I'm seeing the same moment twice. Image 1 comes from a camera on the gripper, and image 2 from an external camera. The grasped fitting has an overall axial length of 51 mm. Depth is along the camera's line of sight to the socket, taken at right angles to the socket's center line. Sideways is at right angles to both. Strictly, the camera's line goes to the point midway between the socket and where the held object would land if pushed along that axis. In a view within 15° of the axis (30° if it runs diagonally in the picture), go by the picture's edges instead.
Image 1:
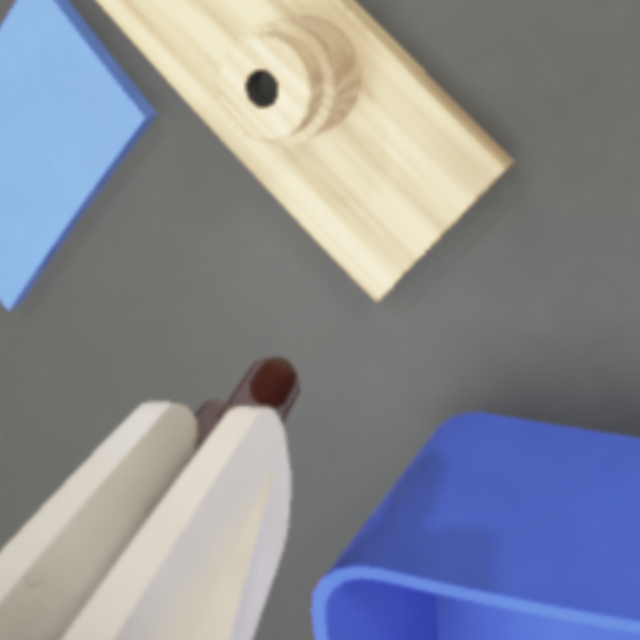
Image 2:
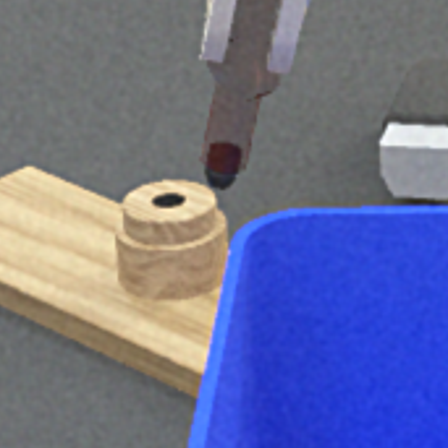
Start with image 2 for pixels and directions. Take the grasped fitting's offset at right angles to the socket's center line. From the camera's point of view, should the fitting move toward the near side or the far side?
Toward the far side.
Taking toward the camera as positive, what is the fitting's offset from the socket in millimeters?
45.2 mm
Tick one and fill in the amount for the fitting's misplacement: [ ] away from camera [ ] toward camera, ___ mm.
Toward camera, 45.2 mm
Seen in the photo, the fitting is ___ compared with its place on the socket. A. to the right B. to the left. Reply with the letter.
A
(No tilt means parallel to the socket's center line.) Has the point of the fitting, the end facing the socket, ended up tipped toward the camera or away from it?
Away from it
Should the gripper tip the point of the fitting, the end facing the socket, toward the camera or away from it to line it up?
Toward the camera
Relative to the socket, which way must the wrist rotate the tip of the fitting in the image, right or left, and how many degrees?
Right, 13 degrees
